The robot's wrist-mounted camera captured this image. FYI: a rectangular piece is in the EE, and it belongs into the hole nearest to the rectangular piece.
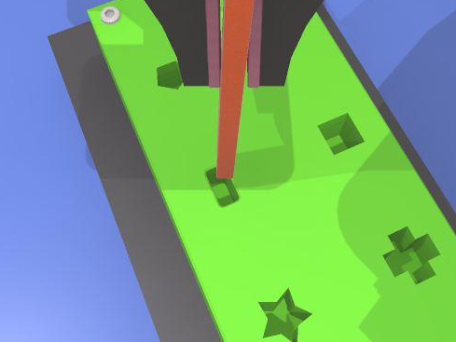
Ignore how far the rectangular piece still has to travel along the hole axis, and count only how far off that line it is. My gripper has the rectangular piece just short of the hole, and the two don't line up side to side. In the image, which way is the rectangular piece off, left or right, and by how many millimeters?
Right, 0.9 mm

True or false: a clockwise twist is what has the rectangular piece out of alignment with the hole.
True

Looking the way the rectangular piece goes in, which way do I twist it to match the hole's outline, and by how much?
Counterclockwise, 24°

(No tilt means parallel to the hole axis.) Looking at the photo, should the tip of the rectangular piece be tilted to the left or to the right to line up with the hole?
To the right.

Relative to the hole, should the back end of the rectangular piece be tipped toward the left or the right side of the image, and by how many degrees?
Toward the left side, 3 degrees

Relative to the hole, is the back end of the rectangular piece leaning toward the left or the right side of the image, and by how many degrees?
Toward the right side, 3 degrees

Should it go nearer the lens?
Yes

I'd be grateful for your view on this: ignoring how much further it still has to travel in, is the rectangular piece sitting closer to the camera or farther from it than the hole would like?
farther
